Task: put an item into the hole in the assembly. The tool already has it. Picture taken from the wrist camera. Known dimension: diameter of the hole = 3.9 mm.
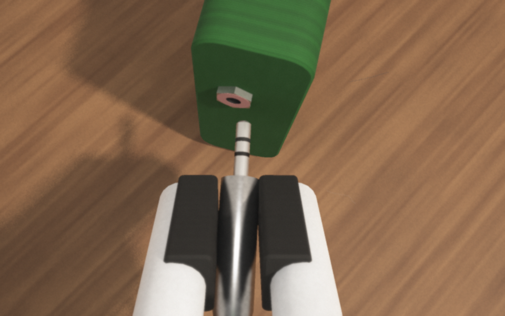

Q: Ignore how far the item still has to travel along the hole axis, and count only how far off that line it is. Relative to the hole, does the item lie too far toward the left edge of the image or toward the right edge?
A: It lies too far toward the right edge.

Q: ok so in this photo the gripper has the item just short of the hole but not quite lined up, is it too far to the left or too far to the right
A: too far to the right

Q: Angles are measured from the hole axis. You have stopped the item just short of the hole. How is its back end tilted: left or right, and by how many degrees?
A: Right, 10°

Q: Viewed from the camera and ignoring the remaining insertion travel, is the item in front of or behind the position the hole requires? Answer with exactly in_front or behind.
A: in_front

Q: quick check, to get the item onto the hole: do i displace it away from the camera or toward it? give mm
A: away from the camera, 3 mm
